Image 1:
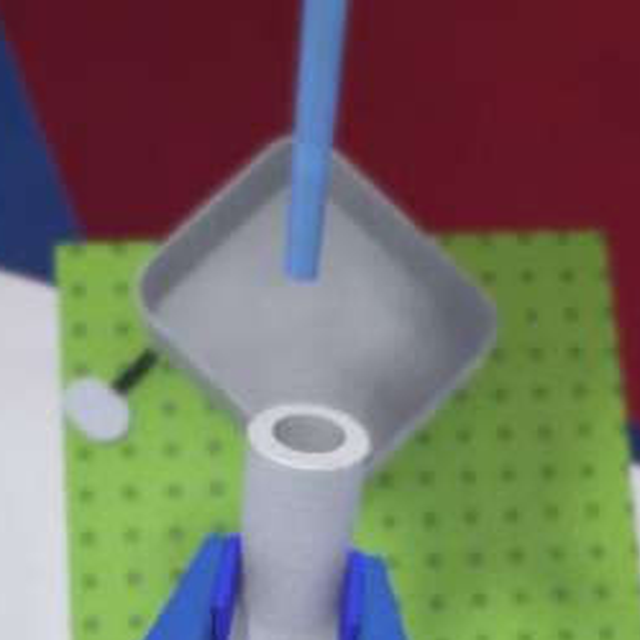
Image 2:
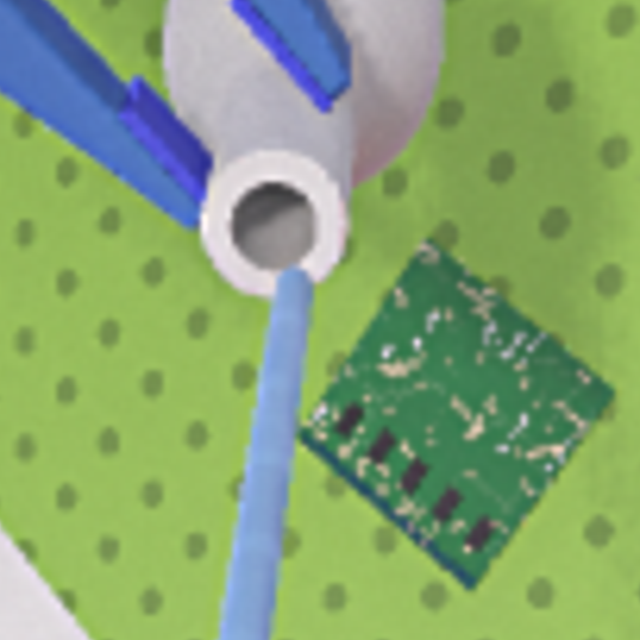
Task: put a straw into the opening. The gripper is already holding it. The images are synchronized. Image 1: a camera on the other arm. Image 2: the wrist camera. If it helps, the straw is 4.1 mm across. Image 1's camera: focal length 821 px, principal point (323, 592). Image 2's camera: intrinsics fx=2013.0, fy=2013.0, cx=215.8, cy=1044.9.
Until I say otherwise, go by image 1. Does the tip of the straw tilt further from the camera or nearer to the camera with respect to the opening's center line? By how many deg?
further, 0.8°
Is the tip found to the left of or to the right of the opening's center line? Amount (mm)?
left, 3.3 mm
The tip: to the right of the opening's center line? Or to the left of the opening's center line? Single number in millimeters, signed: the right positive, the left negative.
-3.3
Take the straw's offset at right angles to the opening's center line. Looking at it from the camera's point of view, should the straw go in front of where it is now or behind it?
front
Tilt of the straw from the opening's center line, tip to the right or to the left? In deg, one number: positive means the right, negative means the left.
0.5
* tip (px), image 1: (300, 274)
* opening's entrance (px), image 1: (309, 433)
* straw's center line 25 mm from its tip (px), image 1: (323, 27)
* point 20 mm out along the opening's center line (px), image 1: (327, 288)
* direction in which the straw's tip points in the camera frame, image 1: [-0.11, 0.73, 0.67]
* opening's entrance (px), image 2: (274, 227)
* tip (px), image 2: (294, 286)
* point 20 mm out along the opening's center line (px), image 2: (263, 295)
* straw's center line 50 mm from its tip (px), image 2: (264, 498)
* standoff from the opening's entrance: 20.7 mm
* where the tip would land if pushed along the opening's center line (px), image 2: (303, 216)
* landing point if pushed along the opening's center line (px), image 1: (285, 424)
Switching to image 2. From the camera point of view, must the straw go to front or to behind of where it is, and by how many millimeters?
To behind, 1.7 mm
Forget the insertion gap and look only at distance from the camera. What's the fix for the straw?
Move it away from the camera.
